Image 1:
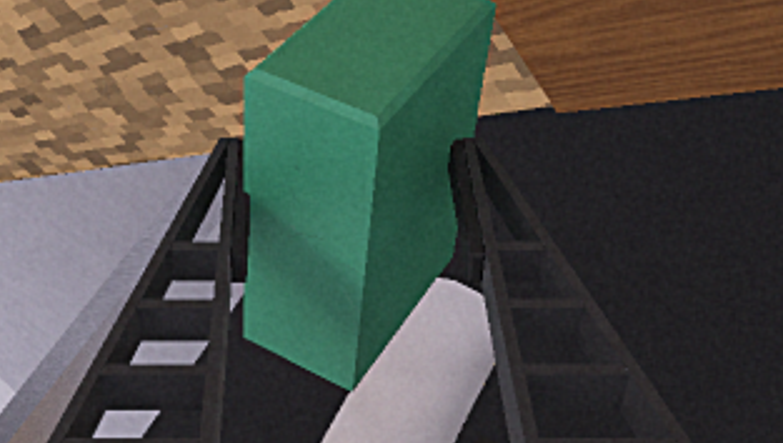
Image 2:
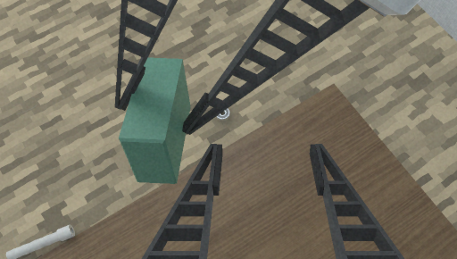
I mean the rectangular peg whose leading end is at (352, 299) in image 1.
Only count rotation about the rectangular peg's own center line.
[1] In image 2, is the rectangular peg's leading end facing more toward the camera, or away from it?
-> Toward
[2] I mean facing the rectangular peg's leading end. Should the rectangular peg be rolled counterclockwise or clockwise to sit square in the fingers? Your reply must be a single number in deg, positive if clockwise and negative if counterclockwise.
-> 32
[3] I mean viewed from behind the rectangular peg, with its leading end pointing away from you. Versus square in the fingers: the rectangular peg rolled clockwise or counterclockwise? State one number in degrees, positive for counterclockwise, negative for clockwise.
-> -32
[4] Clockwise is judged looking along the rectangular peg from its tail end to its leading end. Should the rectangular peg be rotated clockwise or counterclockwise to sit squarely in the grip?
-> Counterclockwise
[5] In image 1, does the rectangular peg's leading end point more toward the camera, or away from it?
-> Away
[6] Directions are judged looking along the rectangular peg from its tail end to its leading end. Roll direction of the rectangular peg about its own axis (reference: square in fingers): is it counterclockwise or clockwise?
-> Clockwise
